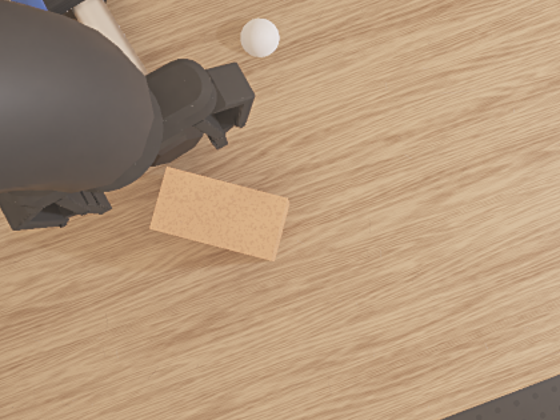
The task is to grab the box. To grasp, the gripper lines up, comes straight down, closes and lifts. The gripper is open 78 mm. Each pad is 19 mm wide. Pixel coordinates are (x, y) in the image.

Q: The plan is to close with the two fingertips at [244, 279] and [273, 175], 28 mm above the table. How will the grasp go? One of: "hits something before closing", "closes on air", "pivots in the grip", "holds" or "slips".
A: holds
